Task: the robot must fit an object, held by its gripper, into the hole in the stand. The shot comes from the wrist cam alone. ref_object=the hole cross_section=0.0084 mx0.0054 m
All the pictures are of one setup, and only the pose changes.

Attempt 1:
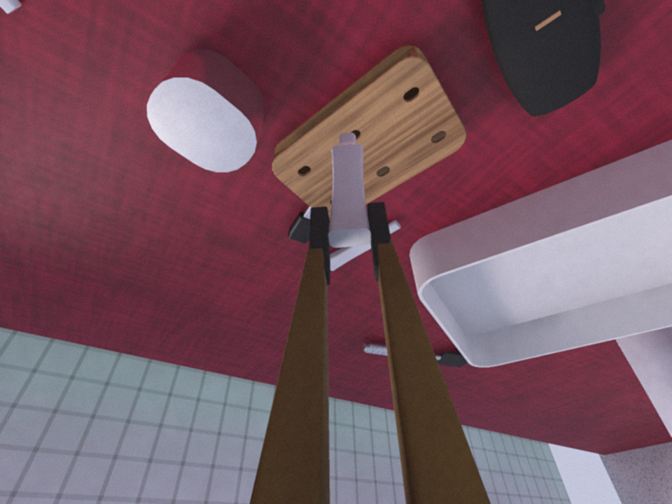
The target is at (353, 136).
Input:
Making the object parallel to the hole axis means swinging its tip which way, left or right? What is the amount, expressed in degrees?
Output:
left, 1°

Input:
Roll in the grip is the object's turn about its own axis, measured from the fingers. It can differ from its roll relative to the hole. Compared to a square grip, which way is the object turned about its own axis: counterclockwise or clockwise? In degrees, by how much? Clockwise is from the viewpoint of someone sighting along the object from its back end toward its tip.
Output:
counterclockwise, 2°

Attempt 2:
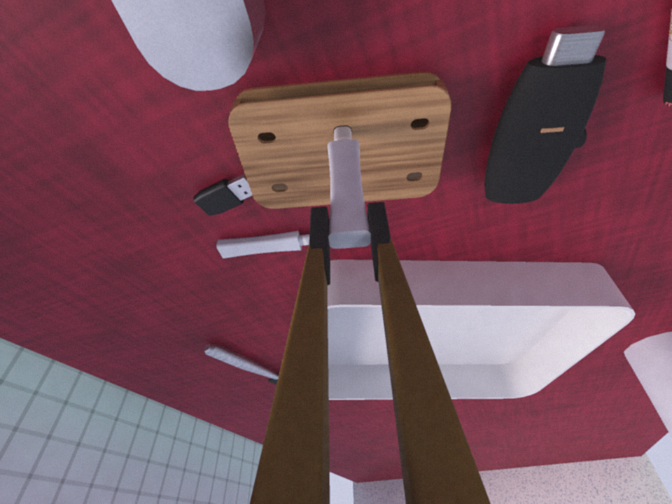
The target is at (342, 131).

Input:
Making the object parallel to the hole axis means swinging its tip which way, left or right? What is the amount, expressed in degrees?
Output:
0°

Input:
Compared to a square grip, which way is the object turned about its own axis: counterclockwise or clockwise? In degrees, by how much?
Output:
0°

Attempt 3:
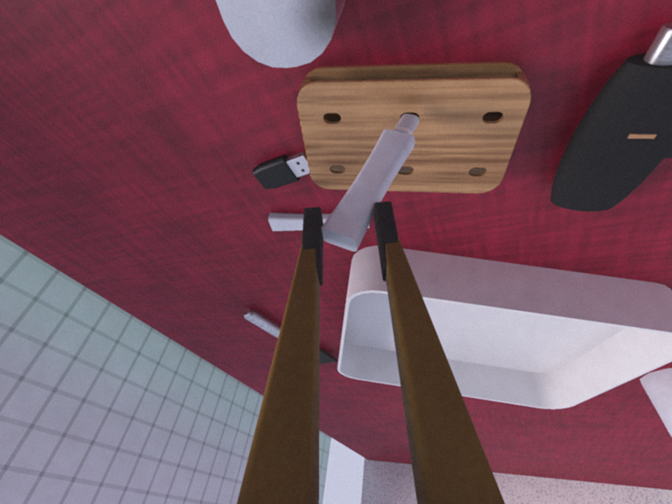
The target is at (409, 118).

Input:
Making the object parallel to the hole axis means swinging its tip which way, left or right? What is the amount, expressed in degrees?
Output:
left, 20°

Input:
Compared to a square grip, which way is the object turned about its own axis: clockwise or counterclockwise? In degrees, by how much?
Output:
counterclockwise, 2°

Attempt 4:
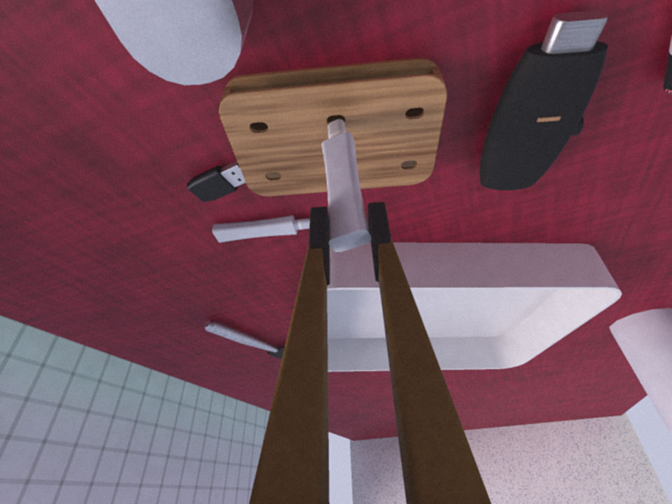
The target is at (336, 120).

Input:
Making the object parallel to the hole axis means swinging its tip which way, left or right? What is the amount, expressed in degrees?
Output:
right, 2°

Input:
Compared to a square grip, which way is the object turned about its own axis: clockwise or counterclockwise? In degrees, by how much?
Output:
counterclockwise, 18°

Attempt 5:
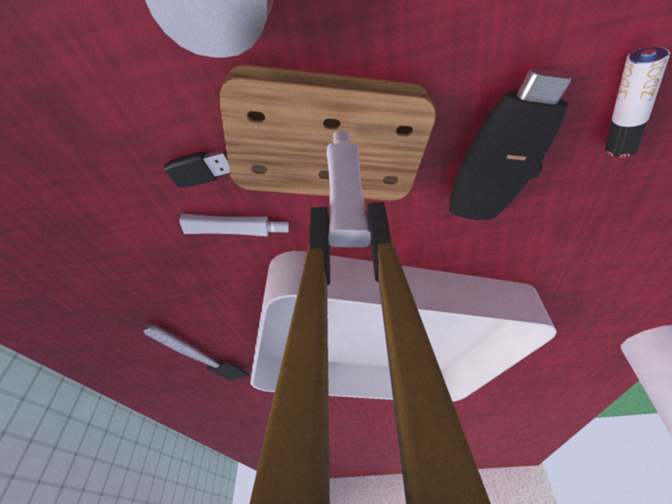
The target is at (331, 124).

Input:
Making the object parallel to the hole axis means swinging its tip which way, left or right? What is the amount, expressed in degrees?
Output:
0°

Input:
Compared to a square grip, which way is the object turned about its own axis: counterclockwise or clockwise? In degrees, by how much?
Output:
clockwise, 8°

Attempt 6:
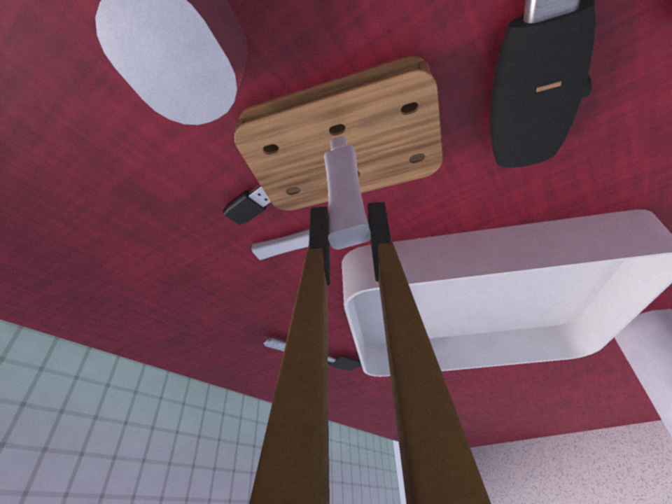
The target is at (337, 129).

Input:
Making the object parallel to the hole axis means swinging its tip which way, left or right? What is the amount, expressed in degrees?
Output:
right, 1°

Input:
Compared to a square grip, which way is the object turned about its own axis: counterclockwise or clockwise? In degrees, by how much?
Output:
counterclockwise, 13°

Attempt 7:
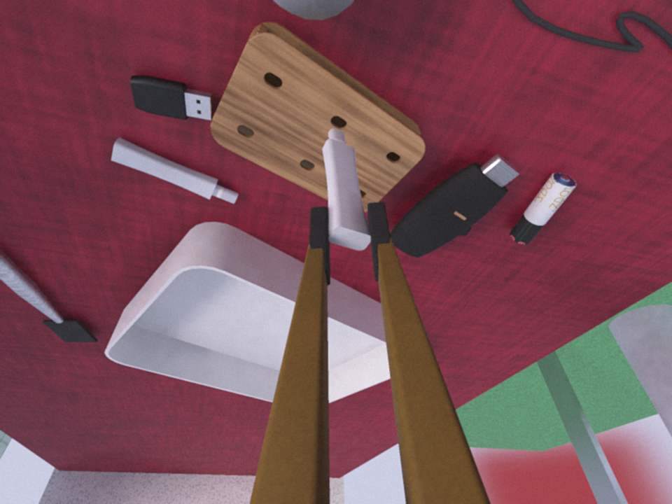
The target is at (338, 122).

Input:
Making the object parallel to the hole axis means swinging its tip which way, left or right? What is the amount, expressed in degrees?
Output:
right, 2°

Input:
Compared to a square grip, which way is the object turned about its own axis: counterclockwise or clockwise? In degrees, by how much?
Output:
clockwise, 30°
